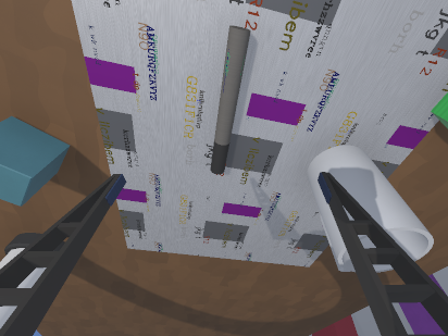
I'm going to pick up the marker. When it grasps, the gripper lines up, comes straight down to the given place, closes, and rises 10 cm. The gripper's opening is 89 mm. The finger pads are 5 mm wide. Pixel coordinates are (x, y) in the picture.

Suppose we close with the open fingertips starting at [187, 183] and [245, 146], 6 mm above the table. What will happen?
It slips out as the fingers close.
